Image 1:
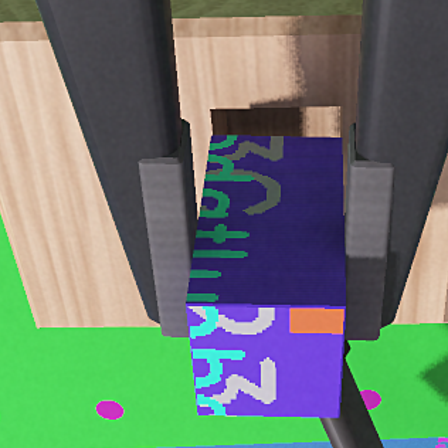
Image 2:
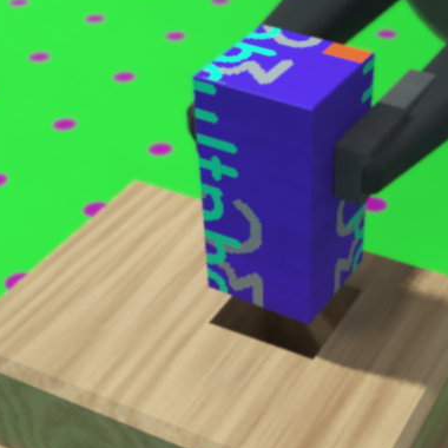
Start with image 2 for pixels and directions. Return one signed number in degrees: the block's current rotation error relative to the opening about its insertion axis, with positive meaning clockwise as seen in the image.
2
